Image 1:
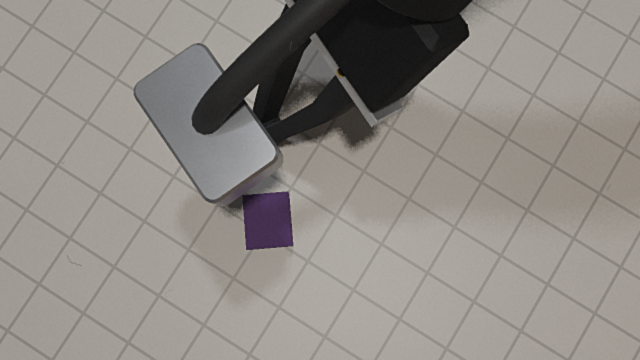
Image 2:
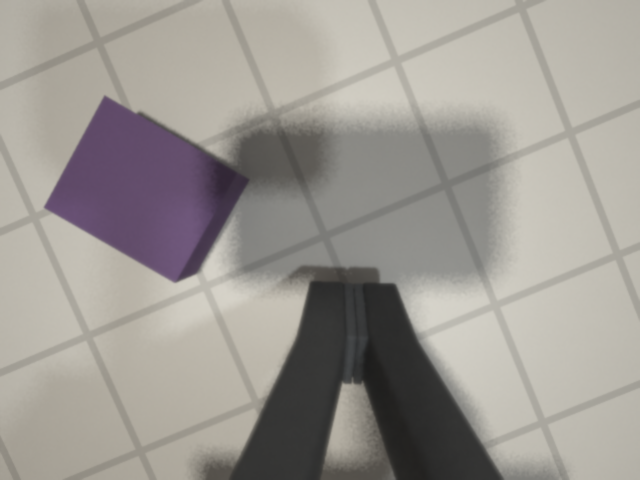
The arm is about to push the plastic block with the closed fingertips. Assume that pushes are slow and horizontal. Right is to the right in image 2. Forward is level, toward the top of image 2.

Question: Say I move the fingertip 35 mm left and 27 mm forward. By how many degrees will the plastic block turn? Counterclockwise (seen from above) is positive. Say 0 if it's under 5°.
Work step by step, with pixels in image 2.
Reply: The push goes from (351, 305) to (209, 195).
In image 2, it goes mostly left.
The center of mass is at (154, 192).
The push's line passes above the center of mass.
Pushing left, above the center of mass, turns it counterclockwise.
Answer: 19
